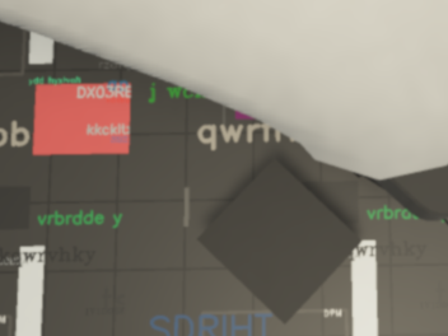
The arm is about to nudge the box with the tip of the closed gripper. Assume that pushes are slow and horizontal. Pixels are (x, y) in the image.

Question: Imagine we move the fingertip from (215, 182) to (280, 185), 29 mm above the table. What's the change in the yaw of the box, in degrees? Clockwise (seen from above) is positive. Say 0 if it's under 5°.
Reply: 21
